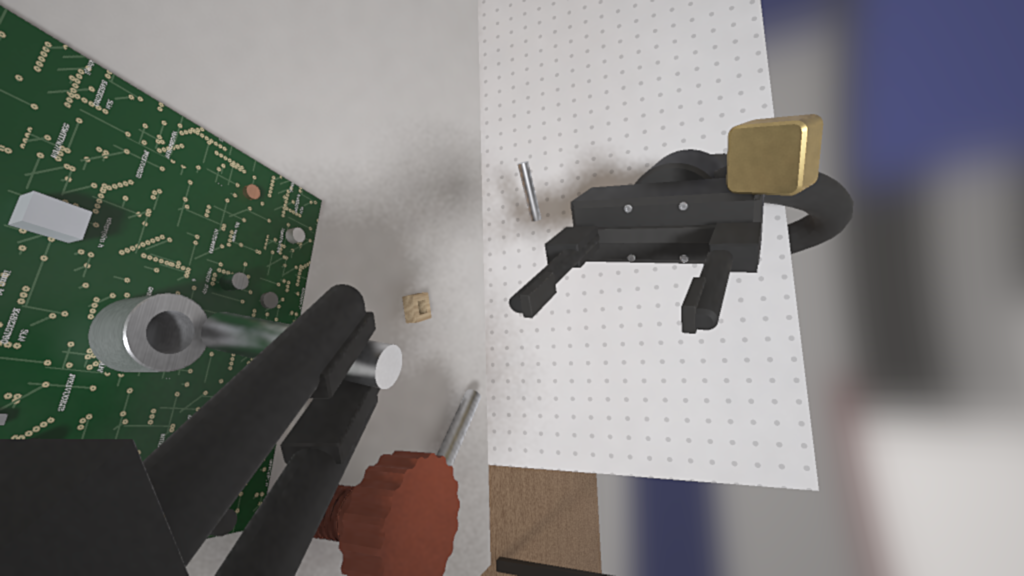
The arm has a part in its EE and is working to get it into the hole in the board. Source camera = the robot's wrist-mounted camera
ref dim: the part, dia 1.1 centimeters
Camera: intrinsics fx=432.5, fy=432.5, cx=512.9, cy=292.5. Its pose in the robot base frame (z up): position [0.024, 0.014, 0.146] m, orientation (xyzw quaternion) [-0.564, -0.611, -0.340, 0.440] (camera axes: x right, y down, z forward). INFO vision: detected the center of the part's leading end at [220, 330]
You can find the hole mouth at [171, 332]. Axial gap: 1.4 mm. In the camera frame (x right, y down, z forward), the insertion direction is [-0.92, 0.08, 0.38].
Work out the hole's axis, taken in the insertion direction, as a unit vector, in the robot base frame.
[0.00, 0.00, -1.00]

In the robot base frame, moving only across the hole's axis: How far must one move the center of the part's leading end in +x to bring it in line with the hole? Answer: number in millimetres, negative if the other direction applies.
1.0

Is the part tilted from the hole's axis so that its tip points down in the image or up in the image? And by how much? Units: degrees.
Up, 11.9°

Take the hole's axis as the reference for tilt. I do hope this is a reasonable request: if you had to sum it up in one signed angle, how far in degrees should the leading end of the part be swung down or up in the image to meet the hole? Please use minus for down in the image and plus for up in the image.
-11.9°

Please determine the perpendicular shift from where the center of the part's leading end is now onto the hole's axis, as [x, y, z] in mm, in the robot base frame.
[1.0, -11.9, 0.0]

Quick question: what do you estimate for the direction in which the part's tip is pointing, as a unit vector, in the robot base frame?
[-0.20, -0.10, -0.98]

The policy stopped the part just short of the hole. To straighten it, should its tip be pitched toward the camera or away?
Its tip should be pitched away from the camera.

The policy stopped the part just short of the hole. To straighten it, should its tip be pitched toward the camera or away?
Its tip should be pitched away from the camera.

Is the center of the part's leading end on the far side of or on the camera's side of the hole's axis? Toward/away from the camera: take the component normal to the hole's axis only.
Far side

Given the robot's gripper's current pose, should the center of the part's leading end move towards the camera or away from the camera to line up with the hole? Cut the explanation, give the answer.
Towards
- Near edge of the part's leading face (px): [201, 332]
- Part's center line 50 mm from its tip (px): [363, 361]
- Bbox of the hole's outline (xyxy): [145, 310, 194, 354]
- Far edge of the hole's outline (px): [194, 330]
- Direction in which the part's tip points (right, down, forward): [-0.94, -0.13, 0.32]
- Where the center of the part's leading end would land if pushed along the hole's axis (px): [217, 330]
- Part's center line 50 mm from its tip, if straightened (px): [355, 321]
